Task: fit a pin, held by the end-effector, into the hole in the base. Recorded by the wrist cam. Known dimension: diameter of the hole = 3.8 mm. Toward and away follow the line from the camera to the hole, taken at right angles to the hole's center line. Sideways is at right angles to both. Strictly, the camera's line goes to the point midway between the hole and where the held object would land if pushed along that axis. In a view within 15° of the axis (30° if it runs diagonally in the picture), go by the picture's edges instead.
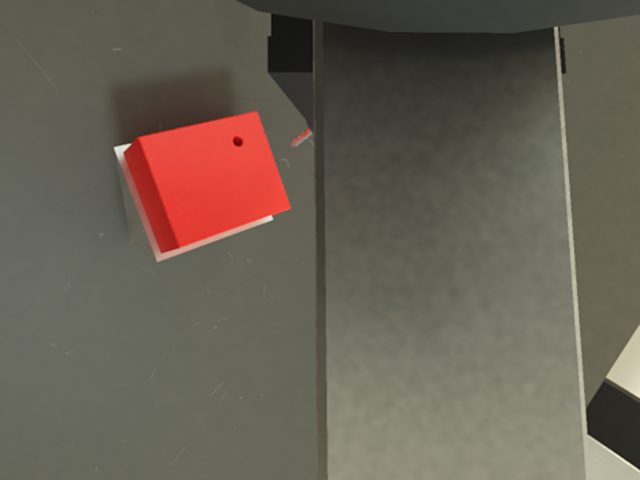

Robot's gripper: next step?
Swing the pin's back end 6 degrees toward the bottom of the picture and 9 degrees away from the viewer, pivoting on its tip. Move the pin 10.2 mm toward the top of the picture and 11.6 mm toward the viewer. Then push it straight in.
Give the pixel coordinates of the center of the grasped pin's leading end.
x=290, y=145
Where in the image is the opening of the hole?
x=238, y=141
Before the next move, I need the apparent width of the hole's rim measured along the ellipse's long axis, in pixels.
11 px
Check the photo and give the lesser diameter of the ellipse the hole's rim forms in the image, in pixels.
9 px
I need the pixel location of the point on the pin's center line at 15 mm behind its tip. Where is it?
x=306, y=132
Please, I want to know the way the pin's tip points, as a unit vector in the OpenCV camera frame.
[-0.39, 0.11, 0.91]
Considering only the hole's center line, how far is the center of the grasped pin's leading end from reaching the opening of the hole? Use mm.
10.2 mm
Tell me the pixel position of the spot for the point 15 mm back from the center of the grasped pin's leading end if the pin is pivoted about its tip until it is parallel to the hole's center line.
x=314, y=133
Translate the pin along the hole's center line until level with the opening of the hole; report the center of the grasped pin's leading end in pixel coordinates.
x=276, y=153
